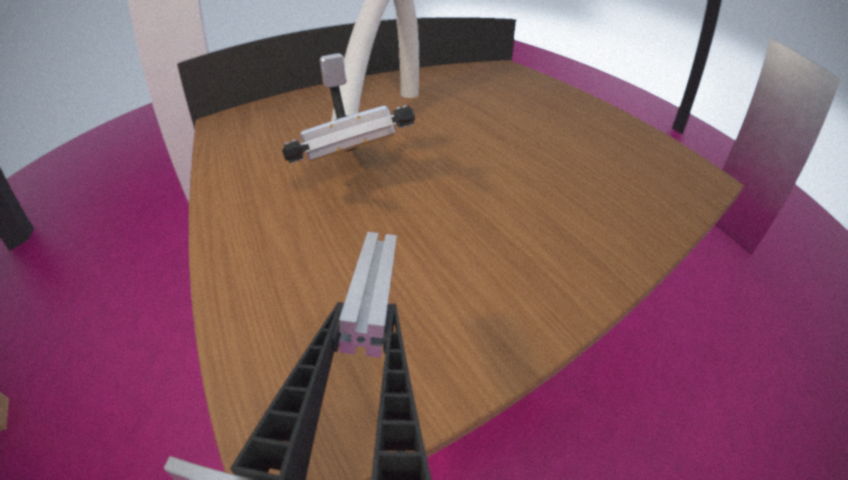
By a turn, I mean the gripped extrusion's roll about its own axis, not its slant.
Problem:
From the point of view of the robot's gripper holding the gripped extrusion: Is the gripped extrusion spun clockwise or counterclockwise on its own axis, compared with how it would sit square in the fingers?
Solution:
clockwise
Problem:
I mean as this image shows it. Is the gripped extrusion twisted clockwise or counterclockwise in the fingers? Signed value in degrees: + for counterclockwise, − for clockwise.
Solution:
-7
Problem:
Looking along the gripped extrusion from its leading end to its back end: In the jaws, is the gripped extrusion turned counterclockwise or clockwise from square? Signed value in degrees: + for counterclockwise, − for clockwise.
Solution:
7
